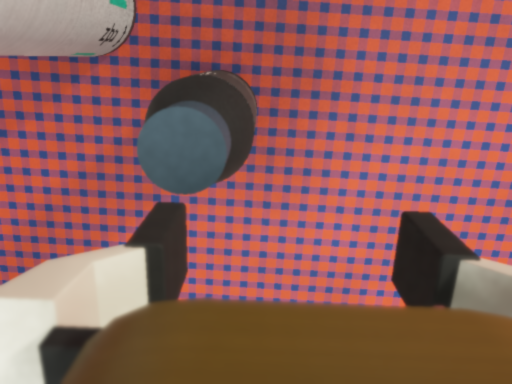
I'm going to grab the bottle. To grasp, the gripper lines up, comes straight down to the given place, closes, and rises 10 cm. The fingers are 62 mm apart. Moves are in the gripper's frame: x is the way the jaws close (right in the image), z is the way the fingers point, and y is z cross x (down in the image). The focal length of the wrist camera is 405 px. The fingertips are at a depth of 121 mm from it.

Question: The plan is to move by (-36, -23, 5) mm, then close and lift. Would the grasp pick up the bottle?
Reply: No

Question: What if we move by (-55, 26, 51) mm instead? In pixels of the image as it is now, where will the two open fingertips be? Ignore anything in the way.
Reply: (84, 239) and (225, 244)

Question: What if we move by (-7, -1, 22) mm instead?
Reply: (178, 209) and (355, 216)

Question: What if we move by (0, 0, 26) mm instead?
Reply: (200, 208) and (373, 215)

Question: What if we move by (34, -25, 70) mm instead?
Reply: (291, 122) and (431, 127)
